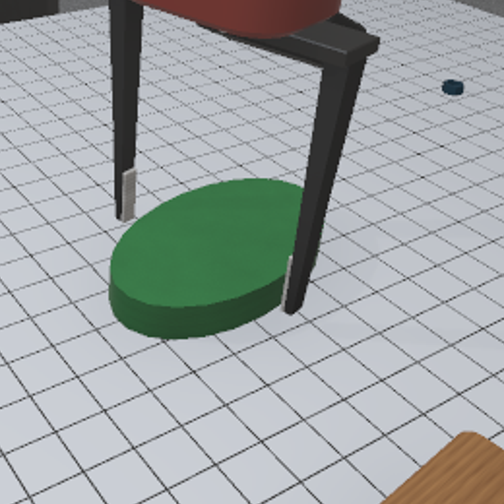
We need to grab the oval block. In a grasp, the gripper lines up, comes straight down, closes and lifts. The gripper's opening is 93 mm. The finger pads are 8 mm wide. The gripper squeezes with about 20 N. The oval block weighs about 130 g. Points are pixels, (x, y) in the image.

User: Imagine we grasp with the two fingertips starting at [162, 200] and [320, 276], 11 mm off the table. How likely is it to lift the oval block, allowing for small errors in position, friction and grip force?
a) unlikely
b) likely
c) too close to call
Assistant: b
